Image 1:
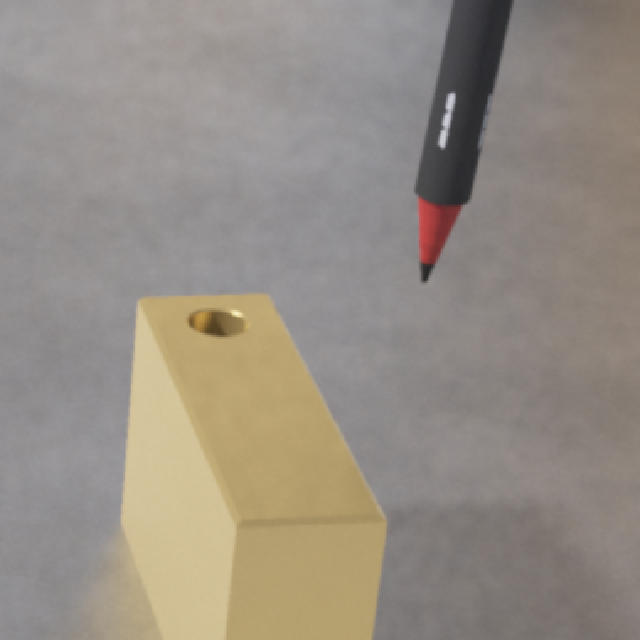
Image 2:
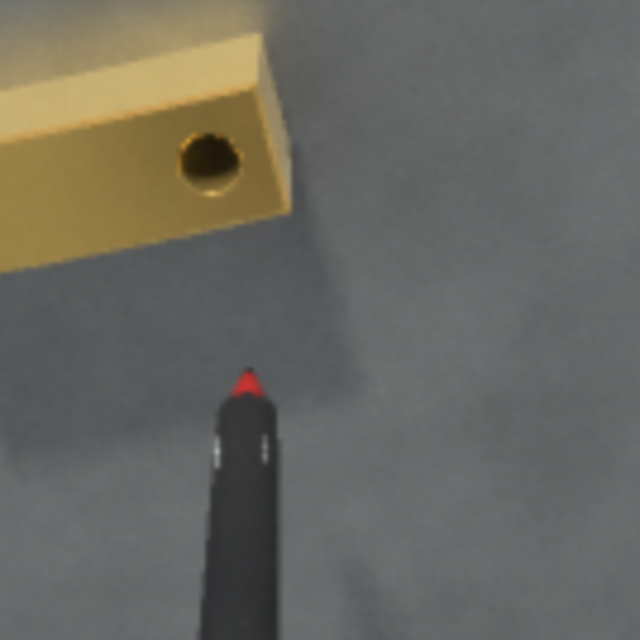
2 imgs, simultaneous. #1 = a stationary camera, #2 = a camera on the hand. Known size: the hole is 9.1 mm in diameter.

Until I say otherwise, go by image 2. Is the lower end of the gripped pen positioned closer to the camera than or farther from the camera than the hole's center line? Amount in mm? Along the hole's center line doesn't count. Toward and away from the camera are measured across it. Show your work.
Image 2: leading end at (249, 369), hole at (209, 163)
Image 1: leading end at (423, 282), hole at (218, 322)
Let g be the gap along the axis, d the offset away from image 2's camera, and s the offset to the right in image 2
s ≈ 8.9 mm
In image 2 it looks 30.2 mm out along the axis: 0.27 g + 0.96 d - 0.07 s = 30.2
In image 1 it looks 8.9 mm out along the axis: 0.89 g - 0.04 d + 0.45 s = 8.9
Solving: g = 6.9 mm, d = 30.2 mm
=> Farther, 30.2 mm
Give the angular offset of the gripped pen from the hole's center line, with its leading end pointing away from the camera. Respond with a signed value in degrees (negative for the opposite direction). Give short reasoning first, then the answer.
Leading end at (249, 369)
50 mm back along its center line: (241, 558)
If it were straight, that would be at (242, 535)
The difference has a component of 23.2 px farther from the camera
At about 6.9 px/mm, that's 23.2 / 6.9 = 3.4 mm
Its tail end leans asin(3.4 / 50) = 4° that way, so its leading end points closer to the camera
=> -4
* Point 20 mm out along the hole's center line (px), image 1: (229, 205)
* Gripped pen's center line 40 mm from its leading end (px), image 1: (474, 42)
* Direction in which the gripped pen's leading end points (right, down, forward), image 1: [-0.08, 0.86, 0.51]
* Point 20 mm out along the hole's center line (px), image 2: (202, 202)
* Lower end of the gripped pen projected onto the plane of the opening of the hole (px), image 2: (250, 351)
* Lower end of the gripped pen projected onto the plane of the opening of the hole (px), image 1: (418, 320)
